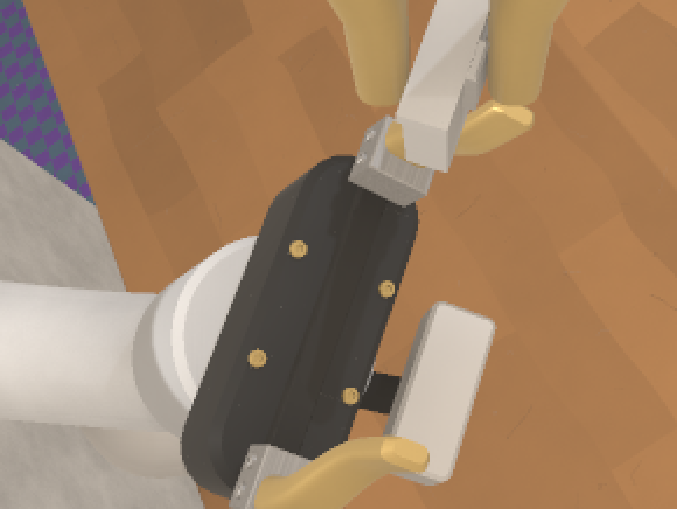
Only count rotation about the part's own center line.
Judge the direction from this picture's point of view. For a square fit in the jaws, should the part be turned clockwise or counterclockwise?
Counterclockwise
